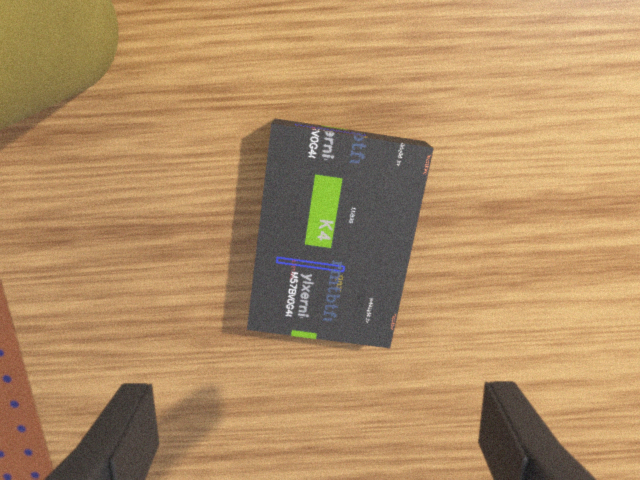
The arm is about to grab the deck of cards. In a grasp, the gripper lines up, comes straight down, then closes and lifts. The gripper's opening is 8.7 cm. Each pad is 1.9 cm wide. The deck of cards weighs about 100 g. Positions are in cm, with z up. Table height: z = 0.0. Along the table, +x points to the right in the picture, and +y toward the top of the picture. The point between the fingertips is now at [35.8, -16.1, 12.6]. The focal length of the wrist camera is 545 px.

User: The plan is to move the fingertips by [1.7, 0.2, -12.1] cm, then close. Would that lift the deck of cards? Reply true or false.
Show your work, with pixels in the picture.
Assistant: Open fingertips: [261, 252] and [444, 251]
Their height above the table: 0.5 cm
Way in: a finger hits the deck of cards at [258, 282].
Answer: false
